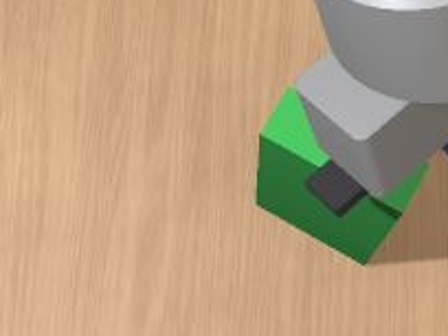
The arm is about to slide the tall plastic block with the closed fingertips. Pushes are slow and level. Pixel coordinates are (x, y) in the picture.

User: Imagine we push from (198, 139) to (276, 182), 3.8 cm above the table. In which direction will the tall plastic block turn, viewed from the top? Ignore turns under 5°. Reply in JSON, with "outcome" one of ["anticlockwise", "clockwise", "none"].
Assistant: {"outcome": "none"}
